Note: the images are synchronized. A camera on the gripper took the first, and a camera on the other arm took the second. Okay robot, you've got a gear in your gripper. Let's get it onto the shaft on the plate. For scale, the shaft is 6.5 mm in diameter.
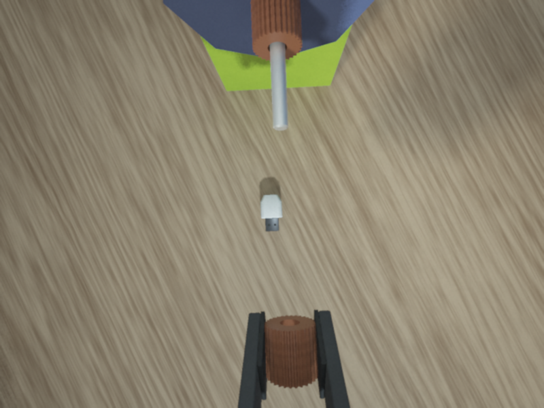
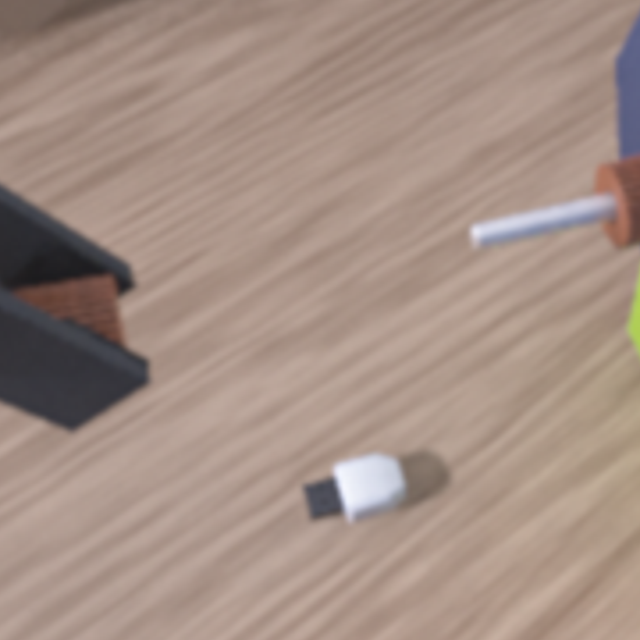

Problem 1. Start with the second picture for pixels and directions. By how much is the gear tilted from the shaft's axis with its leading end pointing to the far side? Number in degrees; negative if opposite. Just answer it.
4
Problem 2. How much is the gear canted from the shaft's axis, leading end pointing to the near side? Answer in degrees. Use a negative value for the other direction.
-4
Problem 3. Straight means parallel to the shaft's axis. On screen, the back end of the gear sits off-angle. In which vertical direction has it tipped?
Up
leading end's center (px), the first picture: (289, 322)
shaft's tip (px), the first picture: (280, 128)
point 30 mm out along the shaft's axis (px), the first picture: (283, 199)
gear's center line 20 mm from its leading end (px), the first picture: (292, 373)
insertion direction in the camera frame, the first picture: [-0.04, -1.00, 0.02]
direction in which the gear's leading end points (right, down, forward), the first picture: [-0.04, -0.99, 0.11]
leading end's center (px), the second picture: (121, 322)
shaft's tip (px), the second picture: (473, 239)
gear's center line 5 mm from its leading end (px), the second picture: (97, 326)
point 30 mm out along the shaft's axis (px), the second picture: (348, 268)
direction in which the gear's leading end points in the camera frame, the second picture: [0.95, -0.18, 0.26]
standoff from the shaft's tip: 81.1 mm
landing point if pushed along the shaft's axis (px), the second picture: (474, 239)
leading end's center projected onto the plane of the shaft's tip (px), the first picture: (281, 128)
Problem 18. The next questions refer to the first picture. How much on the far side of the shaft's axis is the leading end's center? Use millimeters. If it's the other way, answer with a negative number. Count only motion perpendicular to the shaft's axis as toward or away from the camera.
-0.2
